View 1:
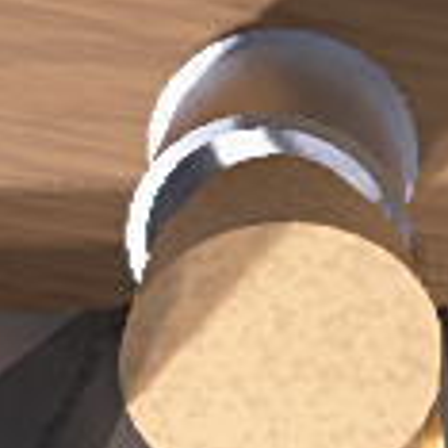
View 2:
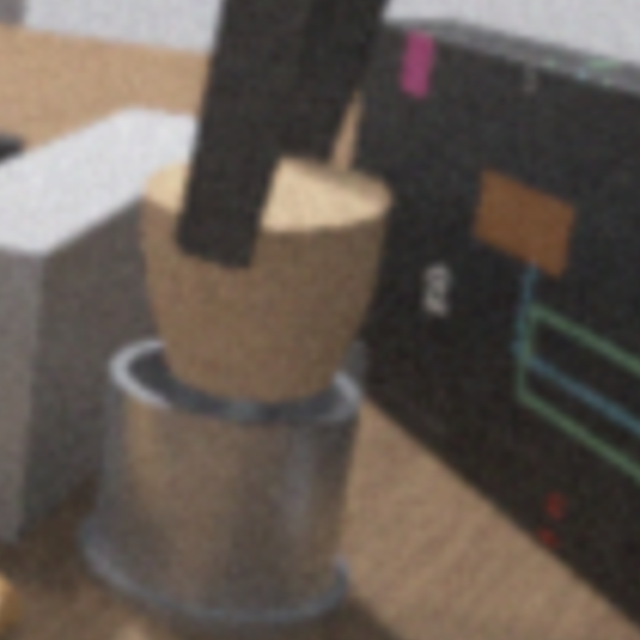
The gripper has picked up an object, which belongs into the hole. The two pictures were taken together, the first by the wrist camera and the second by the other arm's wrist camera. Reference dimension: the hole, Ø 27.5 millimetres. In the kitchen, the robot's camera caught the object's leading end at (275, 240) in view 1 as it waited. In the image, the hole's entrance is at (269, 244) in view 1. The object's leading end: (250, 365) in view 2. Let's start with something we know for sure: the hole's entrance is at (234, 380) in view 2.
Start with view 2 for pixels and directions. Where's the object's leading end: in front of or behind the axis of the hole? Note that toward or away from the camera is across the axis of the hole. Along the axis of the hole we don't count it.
in front
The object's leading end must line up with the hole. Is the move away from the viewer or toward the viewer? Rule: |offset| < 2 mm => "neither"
neither
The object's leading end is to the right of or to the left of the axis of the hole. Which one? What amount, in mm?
right, 1.7 mm
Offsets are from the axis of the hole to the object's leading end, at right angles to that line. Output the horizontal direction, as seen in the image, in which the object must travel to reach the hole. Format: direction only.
left
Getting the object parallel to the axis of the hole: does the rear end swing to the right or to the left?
right
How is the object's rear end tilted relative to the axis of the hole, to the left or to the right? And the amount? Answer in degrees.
left, 3°
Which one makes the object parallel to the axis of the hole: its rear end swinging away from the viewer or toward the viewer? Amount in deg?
away, 5°
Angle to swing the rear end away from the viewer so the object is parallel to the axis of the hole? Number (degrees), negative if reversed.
5
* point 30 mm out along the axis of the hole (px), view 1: (244, 406)
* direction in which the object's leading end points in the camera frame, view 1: [-0.10, -0.37, 0.92]
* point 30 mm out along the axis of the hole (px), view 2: (263, 151)
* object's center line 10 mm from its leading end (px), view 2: (255, 292)
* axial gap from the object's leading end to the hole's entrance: 2.7 mm
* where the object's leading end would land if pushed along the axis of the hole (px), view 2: (247, 385)
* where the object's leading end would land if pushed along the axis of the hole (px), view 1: (276, 229)
